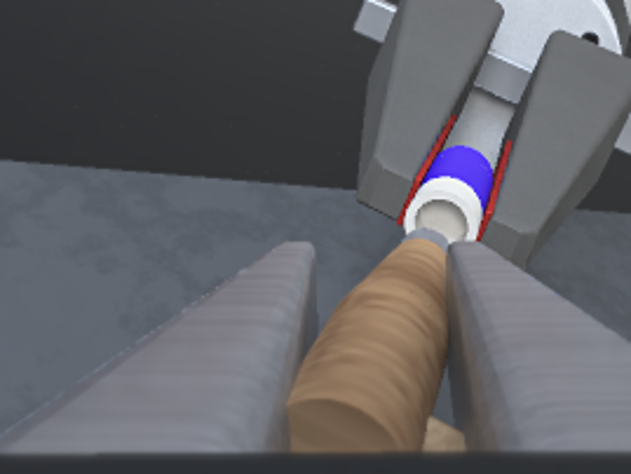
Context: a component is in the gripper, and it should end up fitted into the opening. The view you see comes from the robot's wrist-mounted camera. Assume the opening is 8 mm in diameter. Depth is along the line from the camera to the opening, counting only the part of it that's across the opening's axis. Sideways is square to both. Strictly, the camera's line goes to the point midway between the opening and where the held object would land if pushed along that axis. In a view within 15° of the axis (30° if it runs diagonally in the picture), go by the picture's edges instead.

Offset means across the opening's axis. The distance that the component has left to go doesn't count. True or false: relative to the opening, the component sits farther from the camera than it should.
False
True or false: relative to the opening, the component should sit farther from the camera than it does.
True
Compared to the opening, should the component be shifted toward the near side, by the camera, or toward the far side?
Toward the far side, 3.2 mm.
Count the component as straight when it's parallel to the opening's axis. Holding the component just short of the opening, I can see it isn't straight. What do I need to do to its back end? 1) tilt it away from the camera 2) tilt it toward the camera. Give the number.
1
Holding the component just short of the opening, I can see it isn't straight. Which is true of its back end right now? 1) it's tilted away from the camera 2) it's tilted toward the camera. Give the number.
2
